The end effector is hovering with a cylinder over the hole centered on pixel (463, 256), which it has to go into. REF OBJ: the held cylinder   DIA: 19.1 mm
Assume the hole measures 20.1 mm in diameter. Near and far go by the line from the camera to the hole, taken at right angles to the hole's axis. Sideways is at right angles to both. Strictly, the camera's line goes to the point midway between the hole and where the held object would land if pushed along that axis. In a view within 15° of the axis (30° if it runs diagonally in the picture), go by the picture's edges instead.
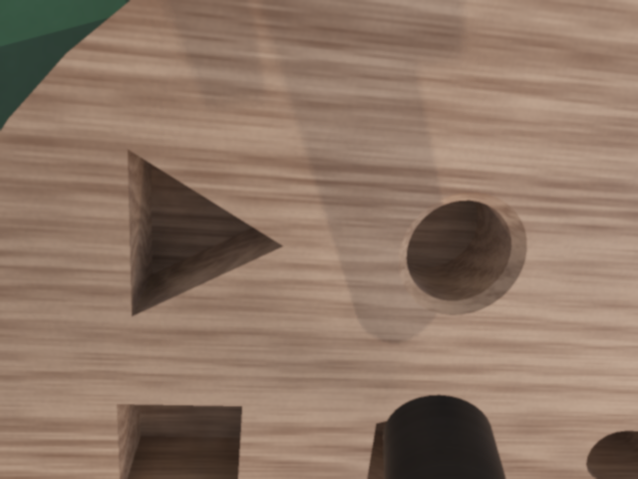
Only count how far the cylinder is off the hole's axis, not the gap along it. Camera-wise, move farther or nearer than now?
Nearer
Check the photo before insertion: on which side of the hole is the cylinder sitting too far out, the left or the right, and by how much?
The left, 20.9 mm
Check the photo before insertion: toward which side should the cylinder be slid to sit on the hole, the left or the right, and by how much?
The right, 20.9 mm
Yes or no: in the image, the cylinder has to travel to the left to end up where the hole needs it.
No
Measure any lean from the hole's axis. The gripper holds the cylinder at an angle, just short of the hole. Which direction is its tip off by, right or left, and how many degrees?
Right, 11 degrees
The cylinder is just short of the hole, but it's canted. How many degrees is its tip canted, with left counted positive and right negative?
-11°
